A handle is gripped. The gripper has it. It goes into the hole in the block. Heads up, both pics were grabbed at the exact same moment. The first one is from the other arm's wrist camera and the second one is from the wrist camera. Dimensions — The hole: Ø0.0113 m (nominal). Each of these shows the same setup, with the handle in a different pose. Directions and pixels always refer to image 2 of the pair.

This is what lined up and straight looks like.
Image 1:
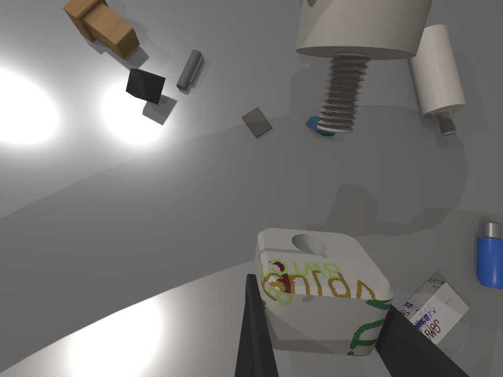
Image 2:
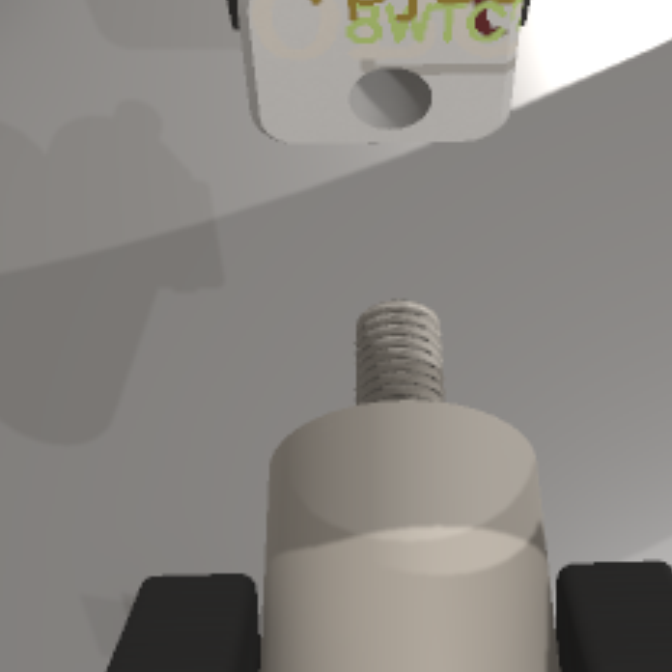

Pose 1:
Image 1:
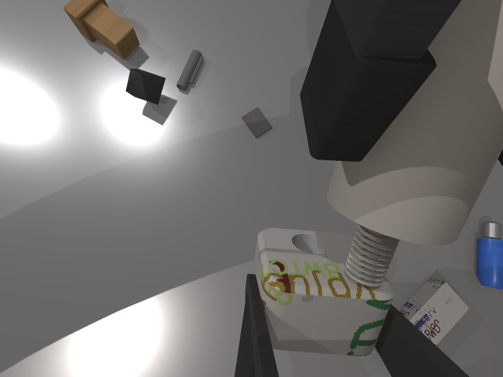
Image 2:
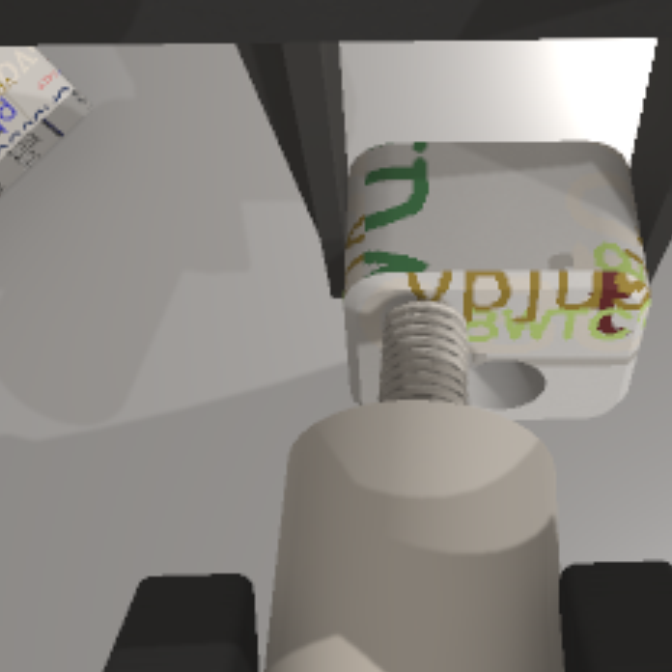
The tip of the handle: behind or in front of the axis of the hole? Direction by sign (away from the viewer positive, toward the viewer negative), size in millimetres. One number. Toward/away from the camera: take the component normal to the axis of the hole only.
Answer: -17
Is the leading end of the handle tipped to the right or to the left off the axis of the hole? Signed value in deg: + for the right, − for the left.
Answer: 2
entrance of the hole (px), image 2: (501, 385)
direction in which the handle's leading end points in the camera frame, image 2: [0.05, -0.78, 0.62]
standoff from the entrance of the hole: 2 mm

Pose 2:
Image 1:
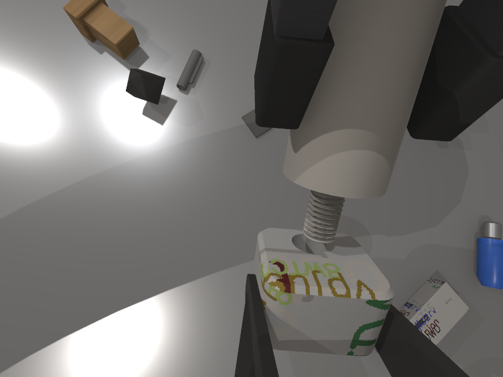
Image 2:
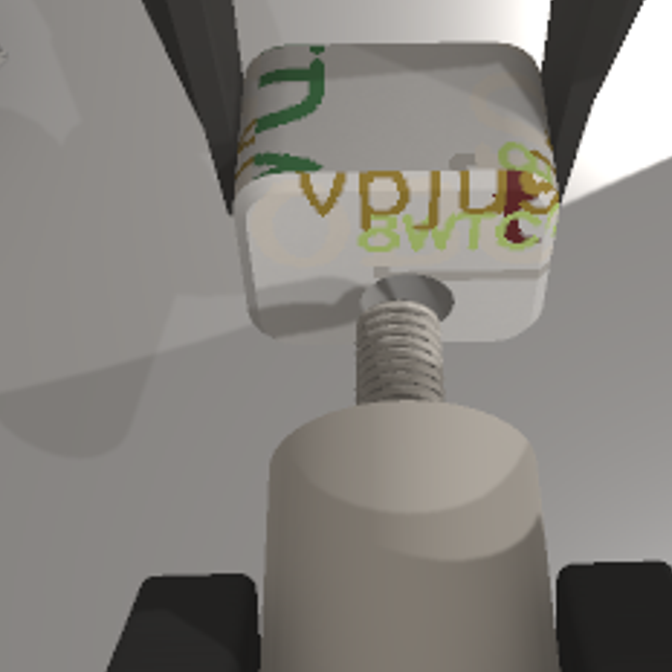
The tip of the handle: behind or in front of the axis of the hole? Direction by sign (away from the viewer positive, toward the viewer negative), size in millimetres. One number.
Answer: -3
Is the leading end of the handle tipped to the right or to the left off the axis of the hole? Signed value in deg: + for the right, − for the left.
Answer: 0
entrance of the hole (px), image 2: (407, 303)
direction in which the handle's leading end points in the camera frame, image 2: [-0.02, -0.78, 0.62]
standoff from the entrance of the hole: 5 mm

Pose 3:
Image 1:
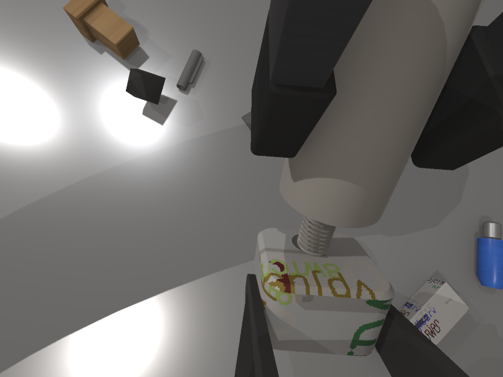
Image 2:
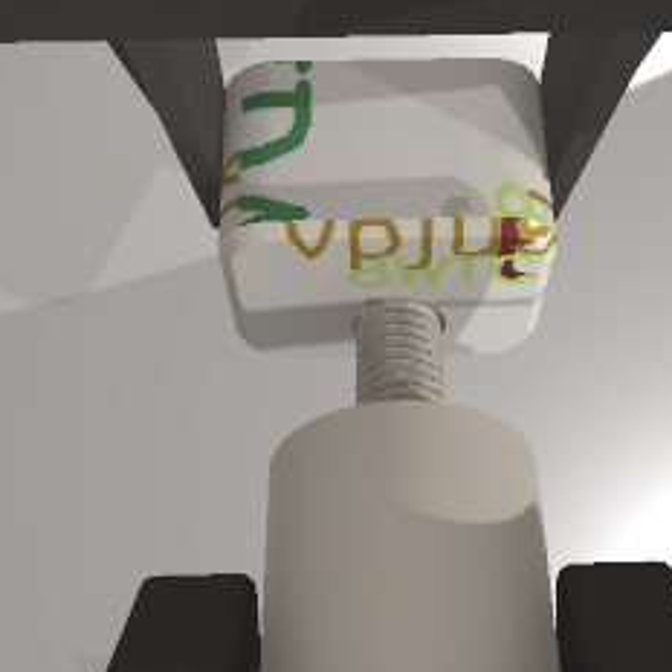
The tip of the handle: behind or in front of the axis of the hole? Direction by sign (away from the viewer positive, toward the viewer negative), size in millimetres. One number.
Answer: -2
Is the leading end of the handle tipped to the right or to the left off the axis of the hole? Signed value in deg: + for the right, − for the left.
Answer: 0
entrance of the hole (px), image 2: (398, 325)
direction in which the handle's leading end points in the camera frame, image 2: [-0.02, -0.78, 0.62]
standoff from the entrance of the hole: 1 mm
